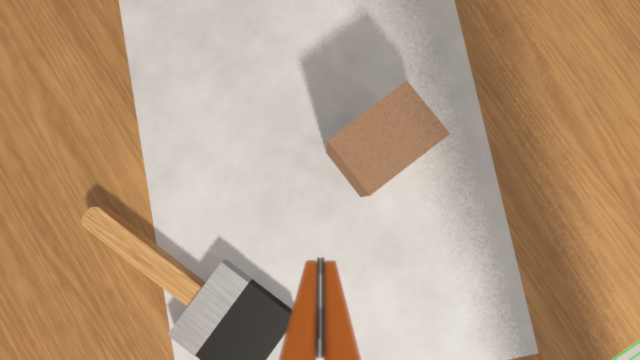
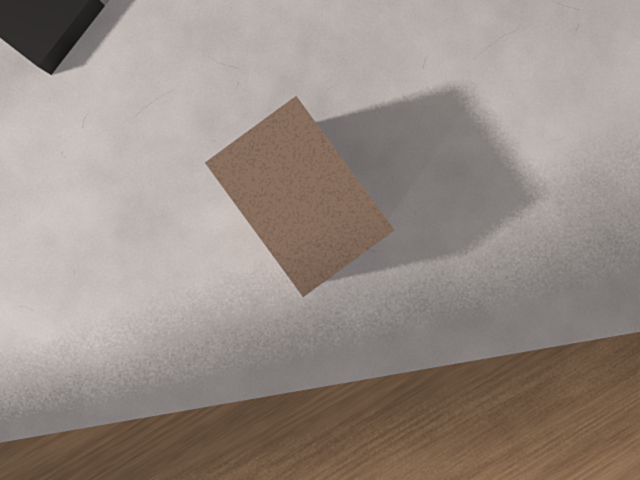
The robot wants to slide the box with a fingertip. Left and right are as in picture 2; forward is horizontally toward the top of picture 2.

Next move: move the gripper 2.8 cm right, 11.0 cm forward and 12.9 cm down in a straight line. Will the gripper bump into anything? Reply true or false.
false
